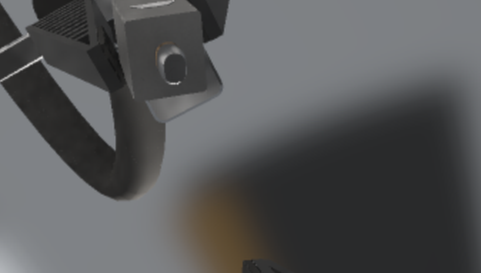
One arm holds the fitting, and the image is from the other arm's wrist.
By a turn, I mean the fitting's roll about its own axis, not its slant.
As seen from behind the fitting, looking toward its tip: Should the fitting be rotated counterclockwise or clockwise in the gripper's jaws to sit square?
Clockwise
